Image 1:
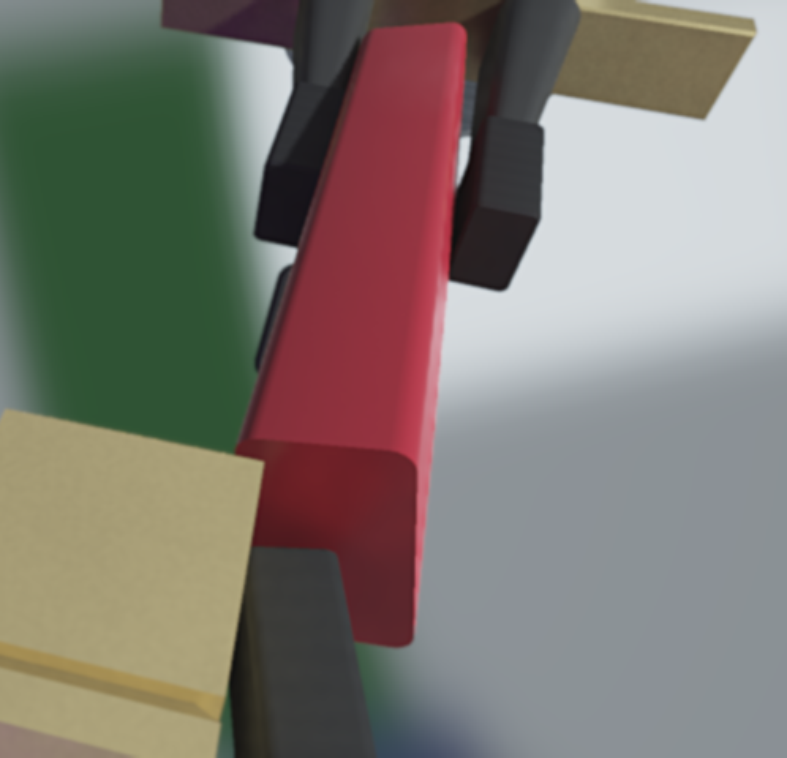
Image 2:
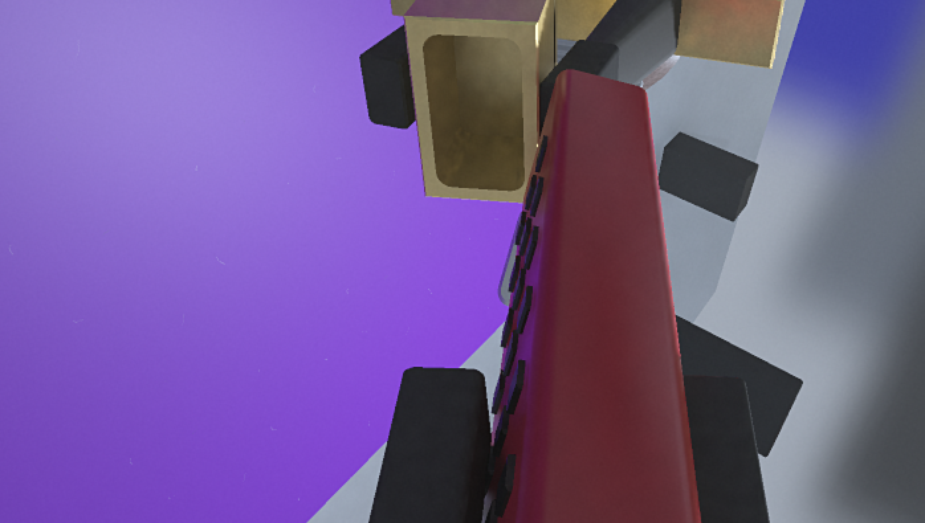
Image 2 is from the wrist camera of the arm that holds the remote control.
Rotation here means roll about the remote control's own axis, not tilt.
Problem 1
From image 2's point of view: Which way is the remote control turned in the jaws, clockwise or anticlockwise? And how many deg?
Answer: clockwise, 14°
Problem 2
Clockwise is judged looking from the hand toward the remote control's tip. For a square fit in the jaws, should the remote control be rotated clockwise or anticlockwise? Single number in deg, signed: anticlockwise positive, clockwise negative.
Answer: 14
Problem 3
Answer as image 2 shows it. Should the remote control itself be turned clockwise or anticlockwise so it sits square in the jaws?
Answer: anticlockwise
